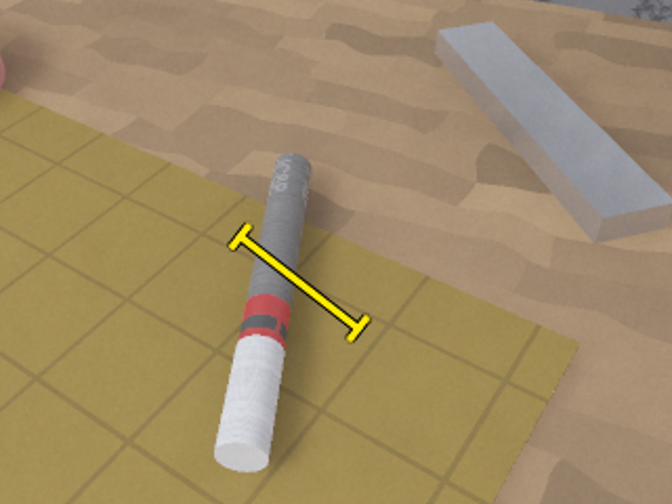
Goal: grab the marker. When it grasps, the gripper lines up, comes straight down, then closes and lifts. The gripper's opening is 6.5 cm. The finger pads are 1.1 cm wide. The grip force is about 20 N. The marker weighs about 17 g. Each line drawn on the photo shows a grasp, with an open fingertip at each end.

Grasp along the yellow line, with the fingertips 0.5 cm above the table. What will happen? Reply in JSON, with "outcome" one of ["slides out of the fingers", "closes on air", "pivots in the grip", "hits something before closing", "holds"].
{"outcome": "holds"}
